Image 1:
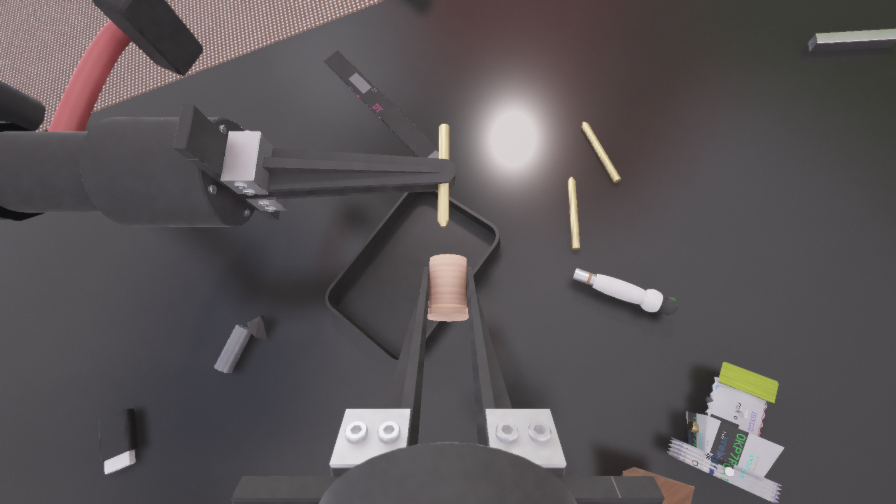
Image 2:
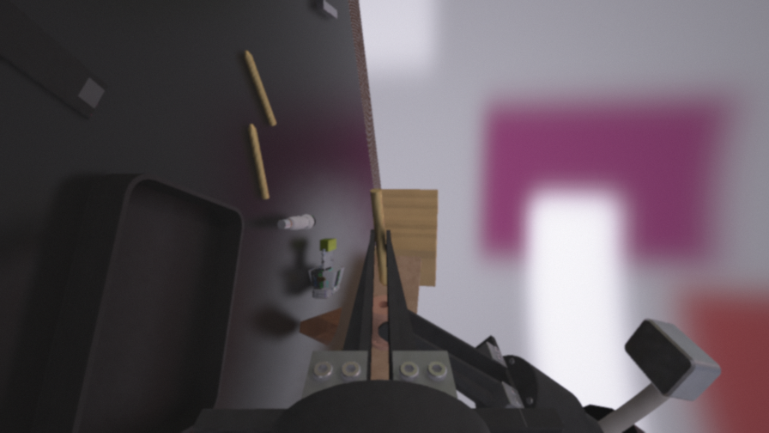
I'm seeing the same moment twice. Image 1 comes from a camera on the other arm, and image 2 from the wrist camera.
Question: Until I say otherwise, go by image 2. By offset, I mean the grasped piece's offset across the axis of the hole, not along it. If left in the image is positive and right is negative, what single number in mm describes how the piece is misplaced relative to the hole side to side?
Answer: -1 mm

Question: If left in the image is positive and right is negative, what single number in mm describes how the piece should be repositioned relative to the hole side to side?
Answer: +1 mm

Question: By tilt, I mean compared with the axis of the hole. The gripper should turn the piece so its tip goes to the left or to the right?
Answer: So the tip goes to the left.

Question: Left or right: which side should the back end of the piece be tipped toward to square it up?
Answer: Right

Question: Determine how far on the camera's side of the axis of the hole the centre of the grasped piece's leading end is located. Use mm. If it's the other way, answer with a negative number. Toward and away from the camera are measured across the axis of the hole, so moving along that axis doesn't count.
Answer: 3

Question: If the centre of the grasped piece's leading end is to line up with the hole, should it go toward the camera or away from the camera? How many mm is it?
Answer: away, 3 mm
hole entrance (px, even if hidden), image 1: (448, 259)
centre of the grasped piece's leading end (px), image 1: (443, 226)
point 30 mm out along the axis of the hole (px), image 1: (448, 205)
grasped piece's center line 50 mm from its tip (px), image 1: (444, 146)
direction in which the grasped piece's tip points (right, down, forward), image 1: [-0.01, 0.94, -0.34]
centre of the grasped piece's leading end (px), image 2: (384, 284)
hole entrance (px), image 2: (383, 304)
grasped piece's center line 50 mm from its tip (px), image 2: (377, 212)
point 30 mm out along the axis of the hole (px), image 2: (382, 265)
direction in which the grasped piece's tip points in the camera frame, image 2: [0.08, 0.90, 0.42]
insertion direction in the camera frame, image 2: [0.02, 0.91, 0.42]
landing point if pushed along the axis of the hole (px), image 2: (385, 307)
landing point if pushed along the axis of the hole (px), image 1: (442, 258)

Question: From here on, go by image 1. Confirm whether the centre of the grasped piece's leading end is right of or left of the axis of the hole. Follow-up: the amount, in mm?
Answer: left, 3 mm

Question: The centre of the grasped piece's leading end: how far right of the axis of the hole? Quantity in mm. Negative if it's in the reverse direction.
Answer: -3
